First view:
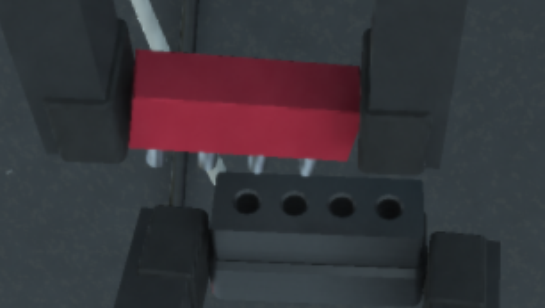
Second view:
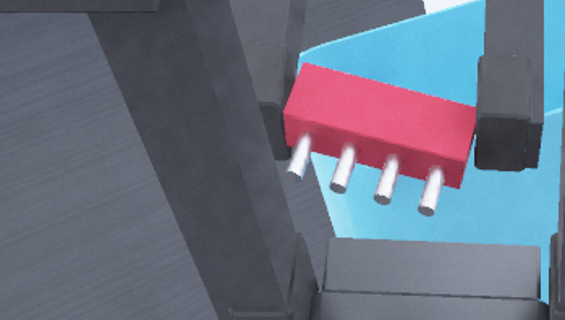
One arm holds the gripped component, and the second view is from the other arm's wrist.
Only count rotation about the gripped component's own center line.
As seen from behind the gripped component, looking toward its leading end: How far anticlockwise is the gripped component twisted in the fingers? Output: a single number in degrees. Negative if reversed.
6
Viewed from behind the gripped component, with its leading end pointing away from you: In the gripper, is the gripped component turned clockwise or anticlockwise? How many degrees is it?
6° anticlockwise
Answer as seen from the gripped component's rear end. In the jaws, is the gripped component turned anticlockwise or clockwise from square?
anticlockwise
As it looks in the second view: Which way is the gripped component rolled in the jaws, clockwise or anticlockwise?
clockwise
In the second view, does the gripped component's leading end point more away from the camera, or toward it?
toward
